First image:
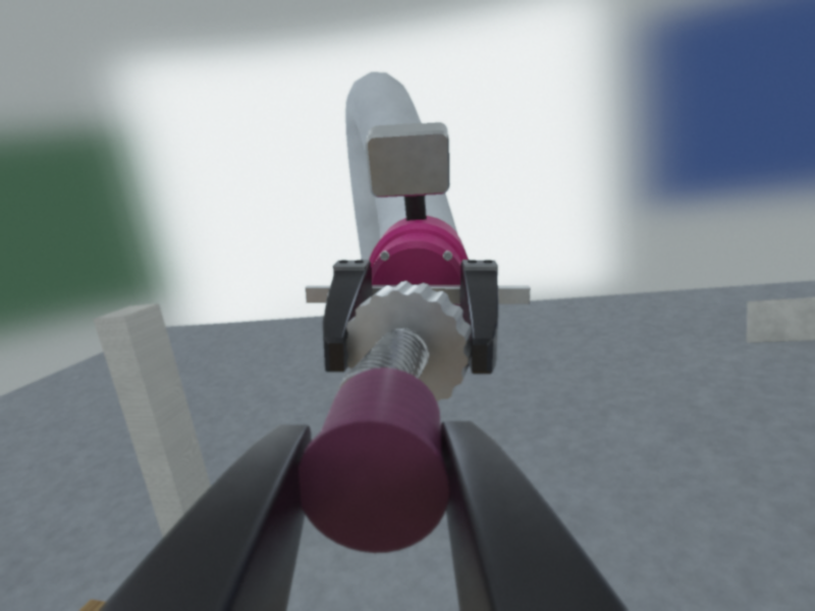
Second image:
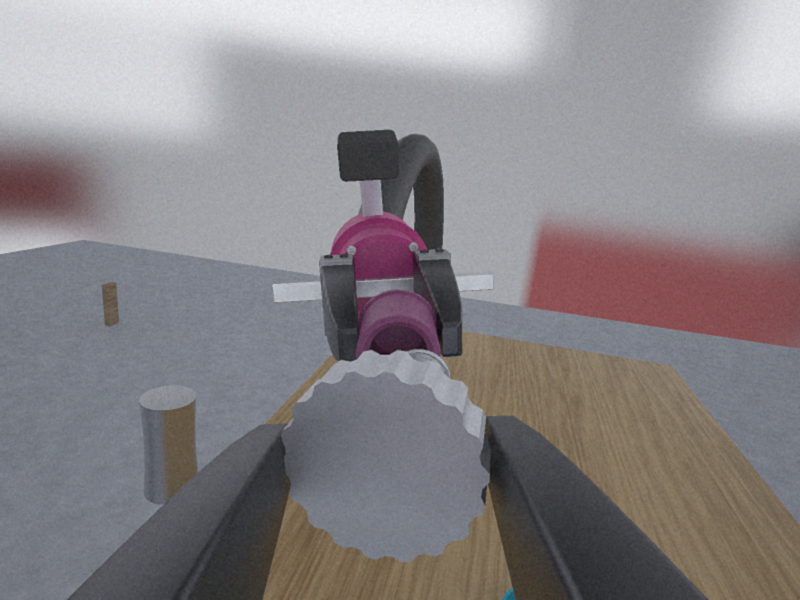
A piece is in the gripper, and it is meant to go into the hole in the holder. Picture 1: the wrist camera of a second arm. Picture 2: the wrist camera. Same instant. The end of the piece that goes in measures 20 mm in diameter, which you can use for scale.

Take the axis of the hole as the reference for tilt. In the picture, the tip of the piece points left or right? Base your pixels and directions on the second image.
right

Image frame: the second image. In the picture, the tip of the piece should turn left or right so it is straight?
left

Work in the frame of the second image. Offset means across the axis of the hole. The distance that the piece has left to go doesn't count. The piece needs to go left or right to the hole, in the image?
Left

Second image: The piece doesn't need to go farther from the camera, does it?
No, it doesn't.

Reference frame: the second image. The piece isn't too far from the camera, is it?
Yes, it is.
